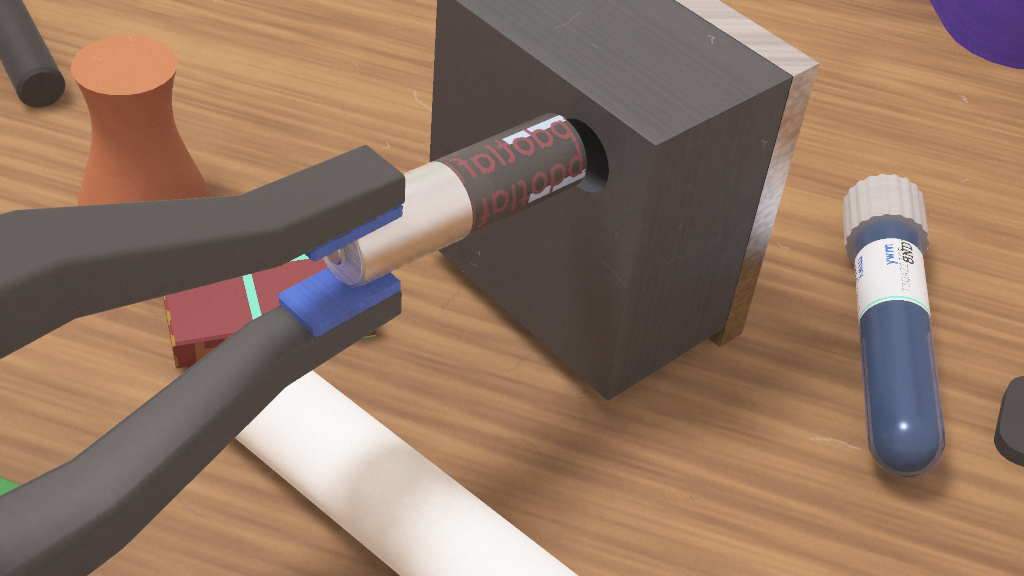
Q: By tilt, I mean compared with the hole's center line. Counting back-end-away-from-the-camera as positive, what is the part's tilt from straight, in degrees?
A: -2 degrees
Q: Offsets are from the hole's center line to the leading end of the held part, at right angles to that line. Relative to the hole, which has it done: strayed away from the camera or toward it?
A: toward
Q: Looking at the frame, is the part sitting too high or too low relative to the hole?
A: Too high
